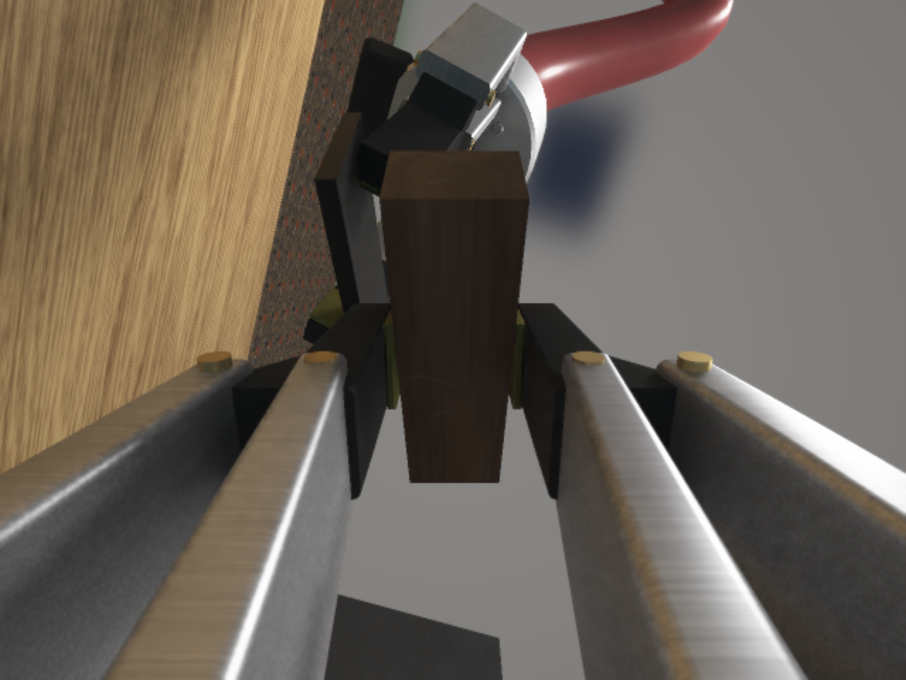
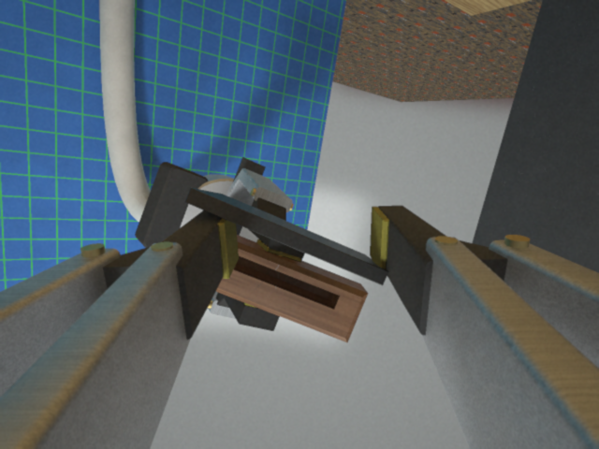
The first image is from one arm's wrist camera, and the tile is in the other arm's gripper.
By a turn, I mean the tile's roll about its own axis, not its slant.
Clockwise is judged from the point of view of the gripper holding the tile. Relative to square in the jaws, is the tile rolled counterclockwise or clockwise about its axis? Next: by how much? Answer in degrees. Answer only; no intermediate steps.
24° clockwise

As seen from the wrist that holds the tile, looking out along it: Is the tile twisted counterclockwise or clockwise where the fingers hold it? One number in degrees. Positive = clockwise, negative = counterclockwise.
24

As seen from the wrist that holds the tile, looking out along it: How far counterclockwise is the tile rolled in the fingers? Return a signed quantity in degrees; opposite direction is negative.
-24

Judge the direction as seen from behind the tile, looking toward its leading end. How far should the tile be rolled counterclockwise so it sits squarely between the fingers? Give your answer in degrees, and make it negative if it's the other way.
24
